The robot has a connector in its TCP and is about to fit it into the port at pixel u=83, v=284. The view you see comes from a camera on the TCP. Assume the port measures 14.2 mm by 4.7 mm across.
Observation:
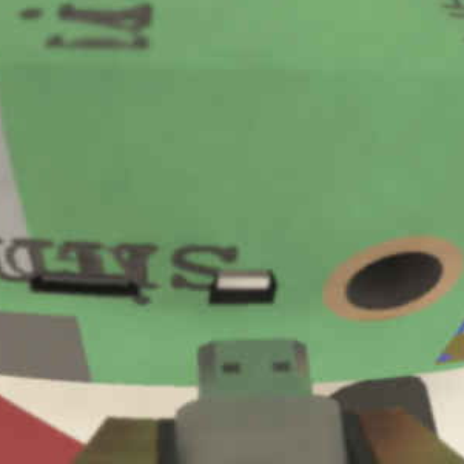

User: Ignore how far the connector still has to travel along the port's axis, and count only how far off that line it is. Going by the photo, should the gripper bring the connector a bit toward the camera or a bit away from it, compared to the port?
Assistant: A bit toward the camera, 4.9 mm.

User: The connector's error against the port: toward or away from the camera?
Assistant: Away

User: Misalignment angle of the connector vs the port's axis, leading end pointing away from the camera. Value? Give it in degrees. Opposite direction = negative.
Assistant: 1
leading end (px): (251, 346)
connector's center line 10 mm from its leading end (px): (257, 416)
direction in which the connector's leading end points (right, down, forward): [0.00, -0.59, 0.81]
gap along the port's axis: 5.8 mm
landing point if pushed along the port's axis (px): (249, 309)
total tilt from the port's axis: 1°
